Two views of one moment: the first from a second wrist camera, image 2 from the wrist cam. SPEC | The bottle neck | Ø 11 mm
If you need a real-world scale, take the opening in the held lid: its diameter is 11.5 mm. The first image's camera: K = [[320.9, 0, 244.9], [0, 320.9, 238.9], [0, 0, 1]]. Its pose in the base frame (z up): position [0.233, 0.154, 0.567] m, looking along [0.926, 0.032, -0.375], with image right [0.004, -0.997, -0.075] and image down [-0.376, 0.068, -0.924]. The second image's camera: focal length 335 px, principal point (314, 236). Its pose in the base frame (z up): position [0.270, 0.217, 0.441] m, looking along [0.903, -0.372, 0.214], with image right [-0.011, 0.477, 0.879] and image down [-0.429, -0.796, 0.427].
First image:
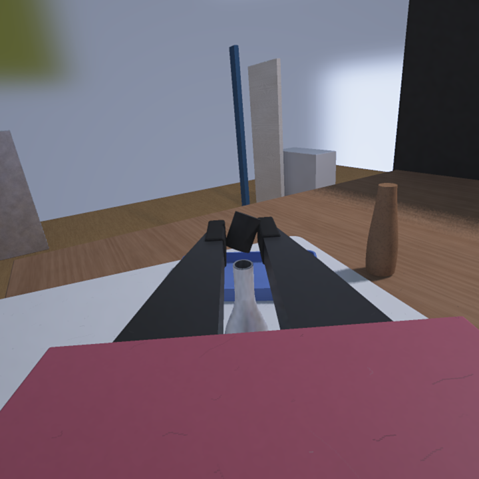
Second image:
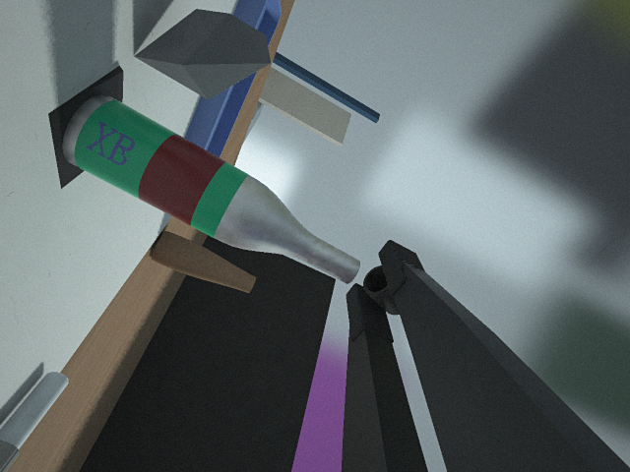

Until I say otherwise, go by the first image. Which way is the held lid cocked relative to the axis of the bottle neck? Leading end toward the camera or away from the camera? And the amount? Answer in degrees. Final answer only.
Toward, 19°
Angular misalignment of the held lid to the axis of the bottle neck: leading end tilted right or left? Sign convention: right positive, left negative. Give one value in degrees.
-22
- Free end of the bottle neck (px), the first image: (243, 264)
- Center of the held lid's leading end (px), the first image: (236, 248)
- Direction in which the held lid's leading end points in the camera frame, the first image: [-0.33, 0.94, 0.11]
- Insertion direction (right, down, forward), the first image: [0.04, 0.90, 0.43]
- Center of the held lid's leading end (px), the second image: (377, 279)
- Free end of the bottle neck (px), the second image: (353, 272)
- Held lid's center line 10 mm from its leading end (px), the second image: (388, 291)
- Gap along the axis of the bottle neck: 10 mm
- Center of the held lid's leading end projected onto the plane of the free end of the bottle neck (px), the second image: (356, 268)
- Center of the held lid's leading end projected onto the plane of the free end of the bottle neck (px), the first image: (237, 265)
